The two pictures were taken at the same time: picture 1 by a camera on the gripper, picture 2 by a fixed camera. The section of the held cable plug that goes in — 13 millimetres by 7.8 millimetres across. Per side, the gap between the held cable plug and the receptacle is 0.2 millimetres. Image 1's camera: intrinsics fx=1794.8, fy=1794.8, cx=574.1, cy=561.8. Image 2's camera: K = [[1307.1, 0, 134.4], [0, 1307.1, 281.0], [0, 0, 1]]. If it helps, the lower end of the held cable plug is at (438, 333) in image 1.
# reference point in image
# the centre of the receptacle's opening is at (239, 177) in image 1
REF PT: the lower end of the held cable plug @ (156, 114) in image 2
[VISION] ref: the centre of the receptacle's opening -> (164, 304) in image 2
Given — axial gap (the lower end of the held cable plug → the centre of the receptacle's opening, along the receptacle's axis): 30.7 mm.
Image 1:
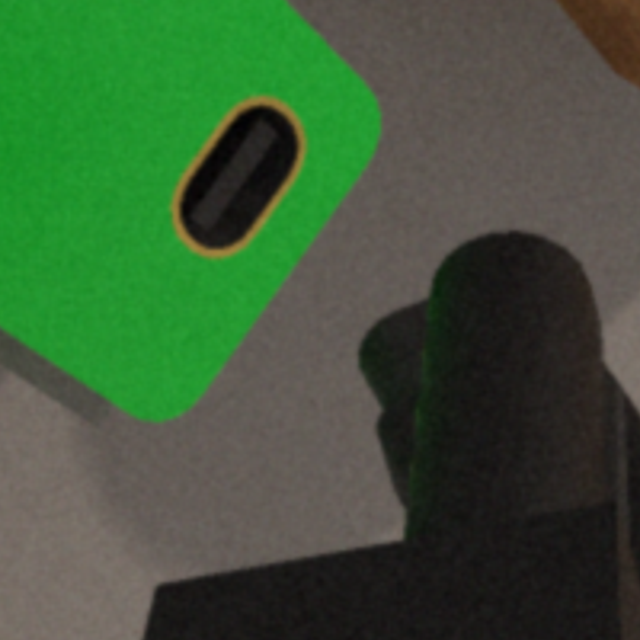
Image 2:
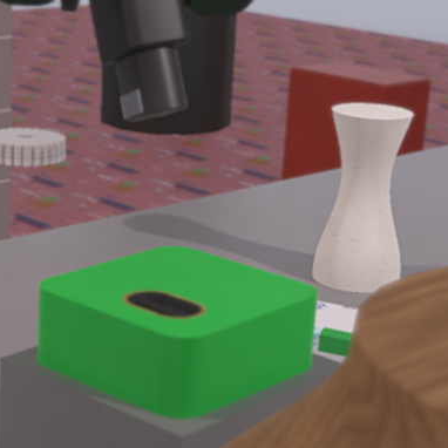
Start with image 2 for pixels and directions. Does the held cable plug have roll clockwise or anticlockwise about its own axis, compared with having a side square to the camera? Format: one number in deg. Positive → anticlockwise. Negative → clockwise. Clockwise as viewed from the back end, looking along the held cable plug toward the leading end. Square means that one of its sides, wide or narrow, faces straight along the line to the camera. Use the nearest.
22
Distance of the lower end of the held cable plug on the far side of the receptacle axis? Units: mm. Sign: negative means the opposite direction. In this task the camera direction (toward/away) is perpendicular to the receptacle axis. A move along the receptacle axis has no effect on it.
2.2
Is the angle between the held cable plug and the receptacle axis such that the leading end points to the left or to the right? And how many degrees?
Right, 14 degrees
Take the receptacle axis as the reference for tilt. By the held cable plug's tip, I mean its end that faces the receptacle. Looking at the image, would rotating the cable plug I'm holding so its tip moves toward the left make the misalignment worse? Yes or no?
No
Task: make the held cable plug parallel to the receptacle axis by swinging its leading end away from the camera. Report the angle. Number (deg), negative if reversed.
15
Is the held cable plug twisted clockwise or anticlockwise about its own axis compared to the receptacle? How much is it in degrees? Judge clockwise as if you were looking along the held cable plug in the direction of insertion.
Clockwise, 26 degrees
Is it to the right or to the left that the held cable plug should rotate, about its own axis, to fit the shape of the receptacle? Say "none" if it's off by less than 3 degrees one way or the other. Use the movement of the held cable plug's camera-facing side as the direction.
Right
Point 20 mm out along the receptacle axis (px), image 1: (379, 250)
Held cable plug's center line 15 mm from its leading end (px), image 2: (138, 20)
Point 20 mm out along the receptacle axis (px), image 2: (170, 185)
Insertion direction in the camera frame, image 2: [-0.04, 0.95, 0.32]
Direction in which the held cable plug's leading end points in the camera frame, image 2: [0.19, 0.98, 0.06]
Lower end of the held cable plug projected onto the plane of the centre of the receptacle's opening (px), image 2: (148, 299)
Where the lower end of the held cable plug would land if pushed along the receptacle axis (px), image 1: (216, 211)
